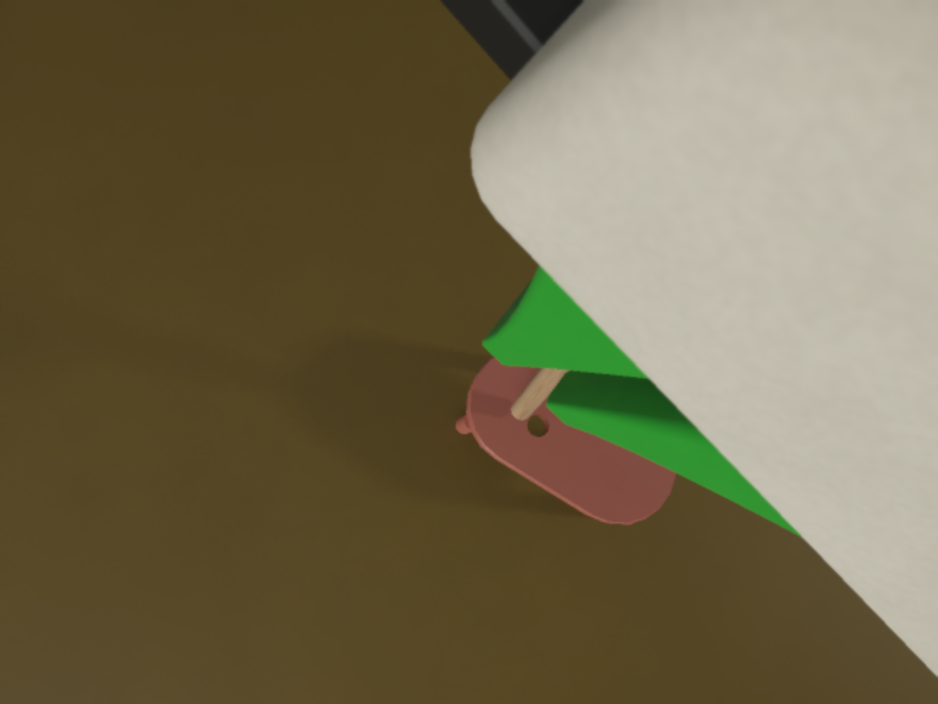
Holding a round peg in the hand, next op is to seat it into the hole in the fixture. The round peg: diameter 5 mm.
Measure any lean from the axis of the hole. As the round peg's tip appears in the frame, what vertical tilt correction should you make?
Tip tilted up
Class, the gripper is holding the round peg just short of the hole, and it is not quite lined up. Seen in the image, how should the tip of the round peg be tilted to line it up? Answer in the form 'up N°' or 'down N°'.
up 10.8°
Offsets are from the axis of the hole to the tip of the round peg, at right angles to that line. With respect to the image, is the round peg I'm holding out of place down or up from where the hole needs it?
up
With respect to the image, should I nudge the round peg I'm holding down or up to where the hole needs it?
down
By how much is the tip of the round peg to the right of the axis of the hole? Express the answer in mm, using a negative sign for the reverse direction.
-4.7
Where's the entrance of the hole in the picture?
[538, 425]
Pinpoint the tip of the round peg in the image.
[521, 409]
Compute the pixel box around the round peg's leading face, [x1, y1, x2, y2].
[511, 400, 531, 420]
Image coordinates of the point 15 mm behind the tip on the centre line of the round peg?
[536, 391]
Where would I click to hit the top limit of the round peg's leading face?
[520, 400]
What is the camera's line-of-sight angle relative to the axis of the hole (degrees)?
13.9
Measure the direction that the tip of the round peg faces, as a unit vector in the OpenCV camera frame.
[-0.16, 0.36, 0.92]
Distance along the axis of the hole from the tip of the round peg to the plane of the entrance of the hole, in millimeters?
Hard to tell when looking along the axis: probably 0 to 15 mm. A side view would settle it.
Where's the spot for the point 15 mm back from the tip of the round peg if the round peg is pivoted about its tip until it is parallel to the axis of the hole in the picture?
[535, 404]
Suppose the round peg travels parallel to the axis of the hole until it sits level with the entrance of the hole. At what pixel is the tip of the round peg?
[519, 410]
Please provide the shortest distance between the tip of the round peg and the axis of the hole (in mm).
5.9
